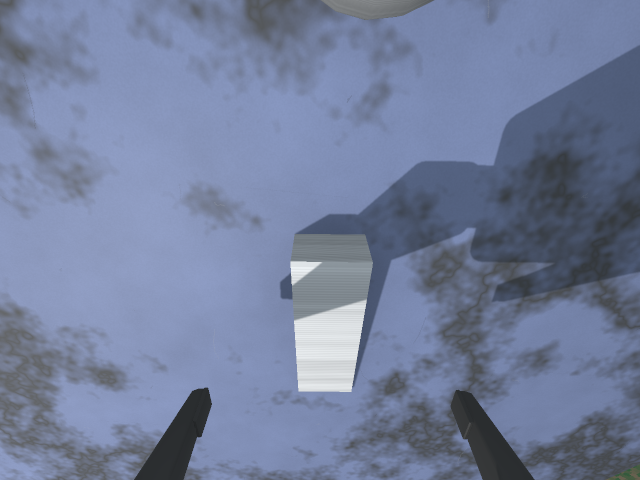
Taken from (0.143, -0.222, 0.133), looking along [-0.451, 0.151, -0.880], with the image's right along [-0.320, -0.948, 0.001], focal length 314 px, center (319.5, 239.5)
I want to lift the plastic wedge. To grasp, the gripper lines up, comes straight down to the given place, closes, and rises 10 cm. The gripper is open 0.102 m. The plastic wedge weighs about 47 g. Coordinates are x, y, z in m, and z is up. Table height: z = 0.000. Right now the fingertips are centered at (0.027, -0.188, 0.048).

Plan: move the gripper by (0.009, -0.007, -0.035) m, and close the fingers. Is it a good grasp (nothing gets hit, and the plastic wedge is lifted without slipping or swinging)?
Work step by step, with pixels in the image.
Open fingertips: (234, 318) and (437, 320)
Their height above the table: 0.013 m
Way in: clear.
The fingers overlap it by 0.005 m from their tips.
Width at the pads: 0.032 m
Once gripped, the pads press on it head-on.
Weight: about 47 g
Center of mass: (328, 312), 0.000 m horizontally from the middle of where it's gripped
The pads can hold that.
Answer: Yes
